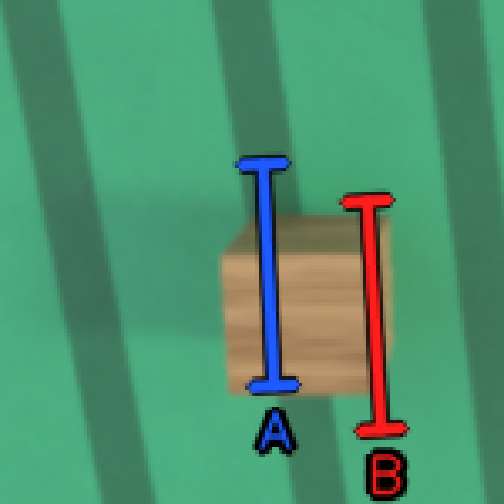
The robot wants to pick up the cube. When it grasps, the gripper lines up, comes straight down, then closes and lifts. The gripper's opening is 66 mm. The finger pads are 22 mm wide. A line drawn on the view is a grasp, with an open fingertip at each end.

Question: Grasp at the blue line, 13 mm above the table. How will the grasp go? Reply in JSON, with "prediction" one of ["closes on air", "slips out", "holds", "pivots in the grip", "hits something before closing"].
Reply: {"prediction": "holds"}
